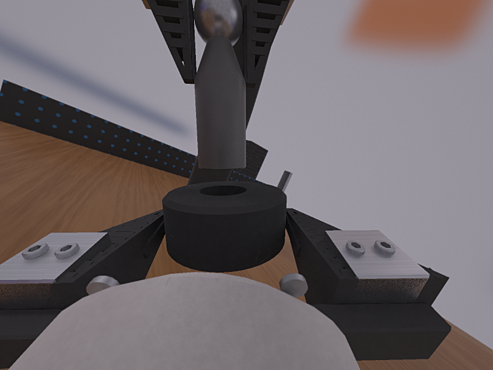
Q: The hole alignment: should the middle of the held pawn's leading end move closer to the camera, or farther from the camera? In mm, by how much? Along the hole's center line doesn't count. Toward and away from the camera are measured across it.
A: Hard to tell from this view: probably between 7.0 mm closer and 3.0 mm farther. A closer look or another angle would help.
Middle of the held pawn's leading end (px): (222, 167)
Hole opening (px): (223, 189)
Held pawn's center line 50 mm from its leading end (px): (219, 48)
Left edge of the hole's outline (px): (199, 190)
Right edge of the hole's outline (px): (246, 189)
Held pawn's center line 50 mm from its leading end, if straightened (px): (219, 48)
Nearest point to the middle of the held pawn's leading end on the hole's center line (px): (222, 167)
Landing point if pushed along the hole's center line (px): (223, 189)
